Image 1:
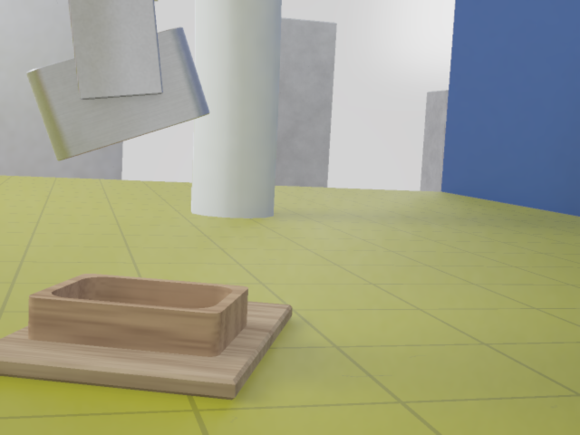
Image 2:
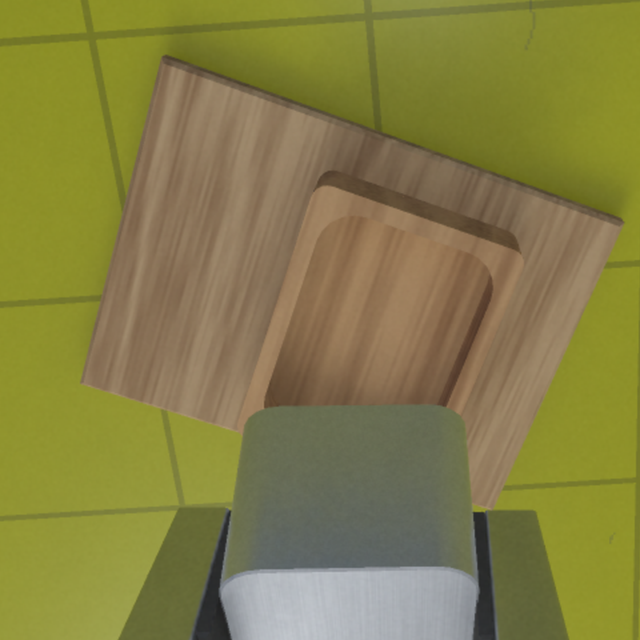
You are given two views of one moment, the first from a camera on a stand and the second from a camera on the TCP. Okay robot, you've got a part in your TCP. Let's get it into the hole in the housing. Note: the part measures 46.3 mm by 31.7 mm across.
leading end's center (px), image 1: (135, 135)
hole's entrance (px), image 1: (145, 291)
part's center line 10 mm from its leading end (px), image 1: (124, 104)
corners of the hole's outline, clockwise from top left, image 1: (42, 295), (91, 275), (237, 287), (209, 310)
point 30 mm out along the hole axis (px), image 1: (148, 195)
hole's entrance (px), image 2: (375, 348)
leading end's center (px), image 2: (359, 503)
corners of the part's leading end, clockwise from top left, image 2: (239, 405), (467, 402), (455, 582), (271, 585)
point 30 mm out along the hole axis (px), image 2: (367, 420)
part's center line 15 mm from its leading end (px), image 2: (357, 590)
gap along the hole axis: 48.2 mm
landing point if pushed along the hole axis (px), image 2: (373, 369)
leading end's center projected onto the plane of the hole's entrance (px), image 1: (129, 290)

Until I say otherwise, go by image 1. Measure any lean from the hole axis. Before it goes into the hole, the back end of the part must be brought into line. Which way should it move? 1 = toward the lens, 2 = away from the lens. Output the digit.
2

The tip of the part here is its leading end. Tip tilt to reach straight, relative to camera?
2° toward the camera.

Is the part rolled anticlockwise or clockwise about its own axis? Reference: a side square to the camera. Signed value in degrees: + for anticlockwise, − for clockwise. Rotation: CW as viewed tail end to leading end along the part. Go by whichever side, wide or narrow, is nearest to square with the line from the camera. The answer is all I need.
-1

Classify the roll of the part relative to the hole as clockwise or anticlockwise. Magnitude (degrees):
19° anticlockwise

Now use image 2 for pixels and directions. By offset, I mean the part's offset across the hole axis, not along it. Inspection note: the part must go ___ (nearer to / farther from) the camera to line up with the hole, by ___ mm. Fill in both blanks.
Nearer to, 4.8 mm

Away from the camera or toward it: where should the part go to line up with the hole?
Toward it
